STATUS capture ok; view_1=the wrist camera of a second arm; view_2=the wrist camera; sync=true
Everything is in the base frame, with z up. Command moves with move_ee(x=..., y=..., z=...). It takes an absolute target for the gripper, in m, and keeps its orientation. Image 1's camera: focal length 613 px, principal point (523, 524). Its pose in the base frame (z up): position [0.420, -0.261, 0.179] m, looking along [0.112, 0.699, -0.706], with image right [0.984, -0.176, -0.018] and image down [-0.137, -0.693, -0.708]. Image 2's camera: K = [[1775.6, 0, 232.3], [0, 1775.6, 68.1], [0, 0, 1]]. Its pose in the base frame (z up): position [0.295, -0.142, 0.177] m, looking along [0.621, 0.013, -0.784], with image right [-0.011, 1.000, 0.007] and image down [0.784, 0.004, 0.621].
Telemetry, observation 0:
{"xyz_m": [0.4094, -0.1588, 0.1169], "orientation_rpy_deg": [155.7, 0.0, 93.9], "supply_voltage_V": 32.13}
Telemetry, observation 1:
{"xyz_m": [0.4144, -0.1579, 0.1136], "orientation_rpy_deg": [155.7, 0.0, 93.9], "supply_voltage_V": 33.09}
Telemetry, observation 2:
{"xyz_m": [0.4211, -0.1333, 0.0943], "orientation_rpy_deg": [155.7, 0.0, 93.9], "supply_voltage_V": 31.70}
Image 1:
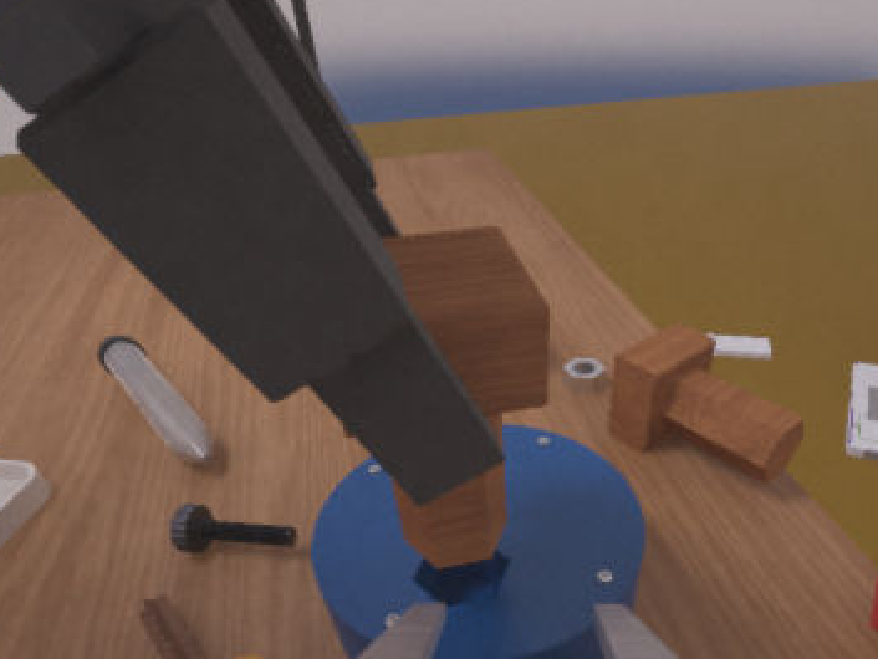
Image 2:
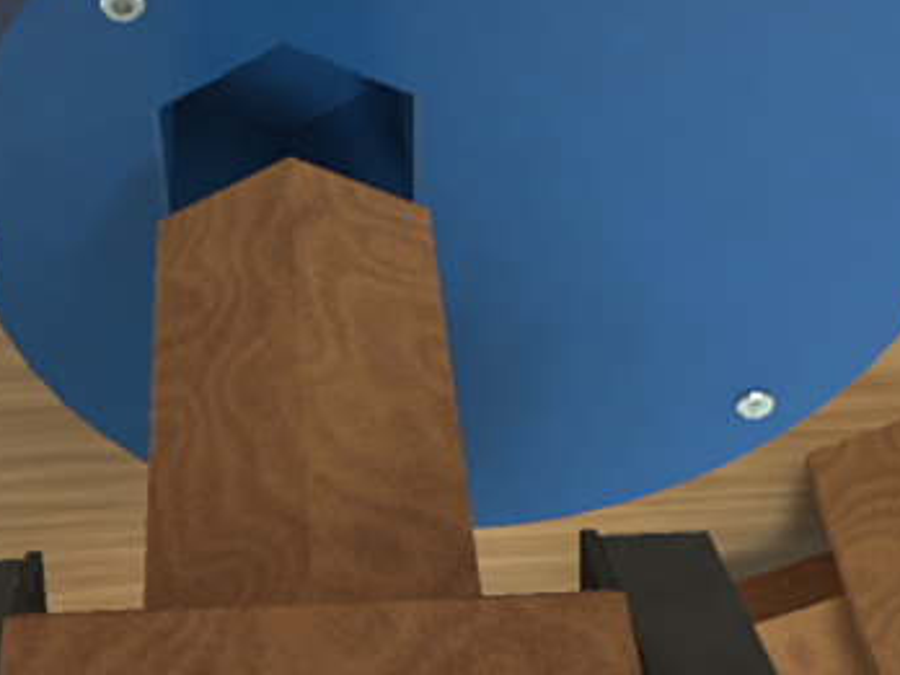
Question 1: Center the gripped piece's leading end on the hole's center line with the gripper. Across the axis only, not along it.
move_ee(x=0.4211, y=-0.1335, z=0.0943)

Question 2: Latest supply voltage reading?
31.70 V

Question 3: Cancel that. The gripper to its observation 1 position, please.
move_ee(x=0.4144, y=-0.1579, z=0.1136)
